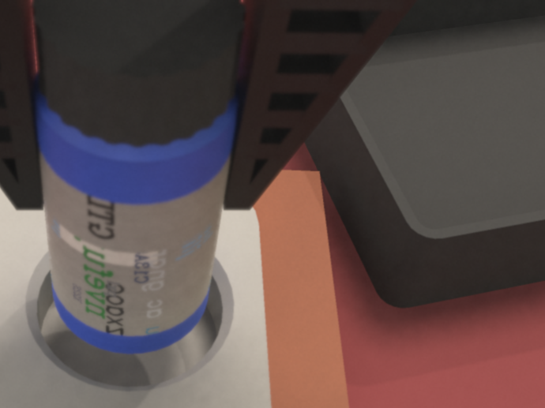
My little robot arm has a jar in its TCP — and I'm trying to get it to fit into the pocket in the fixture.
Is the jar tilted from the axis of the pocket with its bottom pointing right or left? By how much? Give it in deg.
0°
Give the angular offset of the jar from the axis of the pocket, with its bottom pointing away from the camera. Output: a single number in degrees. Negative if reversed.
0
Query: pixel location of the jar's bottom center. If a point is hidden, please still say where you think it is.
x=130, y=293
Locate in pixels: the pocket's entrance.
x=130, y=299
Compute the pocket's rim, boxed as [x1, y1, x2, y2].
[36, 227, 223, 381]
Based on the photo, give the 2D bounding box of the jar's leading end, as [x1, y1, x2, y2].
[64, 241, 196, 349]
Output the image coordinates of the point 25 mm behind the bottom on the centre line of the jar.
x=133, y=208
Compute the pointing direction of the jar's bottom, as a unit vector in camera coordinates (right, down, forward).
[-0.05, 0.58, 0.81]
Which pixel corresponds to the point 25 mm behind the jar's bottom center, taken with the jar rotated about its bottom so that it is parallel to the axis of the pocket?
x=133, y=208
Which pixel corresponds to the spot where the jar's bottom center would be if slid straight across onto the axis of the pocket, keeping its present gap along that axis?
x=130, y=294
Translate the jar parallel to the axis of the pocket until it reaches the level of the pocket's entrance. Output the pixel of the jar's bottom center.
x=130, y=297
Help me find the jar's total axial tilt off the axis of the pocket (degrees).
0
